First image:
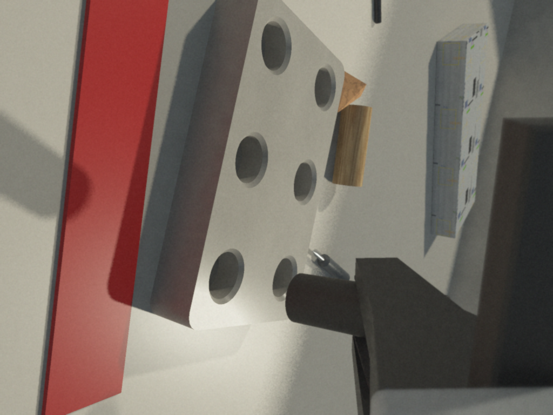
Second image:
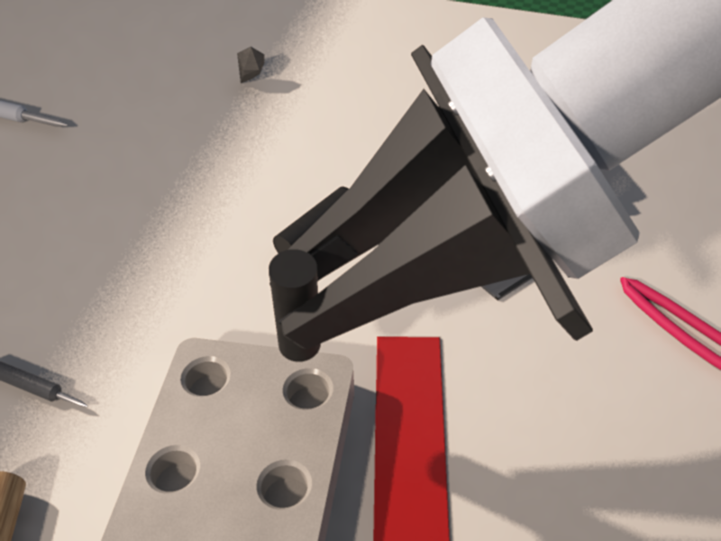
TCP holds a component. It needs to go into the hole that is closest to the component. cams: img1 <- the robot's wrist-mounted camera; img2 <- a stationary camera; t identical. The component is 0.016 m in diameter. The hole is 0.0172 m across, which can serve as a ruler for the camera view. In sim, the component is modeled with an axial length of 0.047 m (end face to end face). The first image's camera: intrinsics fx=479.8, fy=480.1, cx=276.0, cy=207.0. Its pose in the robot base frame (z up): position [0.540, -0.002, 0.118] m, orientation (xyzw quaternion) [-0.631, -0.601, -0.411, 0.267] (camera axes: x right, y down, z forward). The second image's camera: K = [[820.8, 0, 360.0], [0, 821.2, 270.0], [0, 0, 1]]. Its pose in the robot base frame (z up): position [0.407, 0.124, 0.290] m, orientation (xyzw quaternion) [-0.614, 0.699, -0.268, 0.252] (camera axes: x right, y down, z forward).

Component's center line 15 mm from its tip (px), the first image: (339,305)
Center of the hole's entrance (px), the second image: (307,388)
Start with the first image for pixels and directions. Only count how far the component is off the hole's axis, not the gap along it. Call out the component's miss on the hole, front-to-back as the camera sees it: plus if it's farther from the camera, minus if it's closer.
+1 mm
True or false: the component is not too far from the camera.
False
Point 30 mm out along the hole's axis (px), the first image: (300,297)
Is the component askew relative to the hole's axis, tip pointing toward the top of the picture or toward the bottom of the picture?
Down
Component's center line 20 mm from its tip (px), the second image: (296,313)
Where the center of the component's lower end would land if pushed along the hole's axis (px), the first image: (229,277)
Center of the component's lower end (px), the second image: (299,343)
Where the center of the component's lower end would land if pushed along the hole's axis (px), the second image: (305,388)
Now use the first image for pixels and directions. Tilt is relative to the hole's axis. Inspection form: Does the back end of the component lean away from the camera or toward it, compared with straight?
The back end leans 3.6° toward the camera.
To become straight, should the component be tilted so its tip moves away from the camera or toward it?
It should be tilted so its tip moves toward the camera.
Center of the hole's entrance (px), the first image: (227,276)
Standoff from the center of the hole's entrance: 29 mm
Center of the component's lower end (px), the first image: (298,297)
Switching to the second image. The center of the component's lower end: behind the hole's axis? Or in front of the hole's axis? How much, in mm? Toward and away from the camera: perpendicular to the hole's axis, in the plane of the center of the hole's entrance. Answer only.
Behind, 1 mm
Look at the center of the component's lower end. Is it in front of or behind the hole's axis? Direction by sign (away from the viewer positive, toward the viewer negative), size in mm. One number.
+1
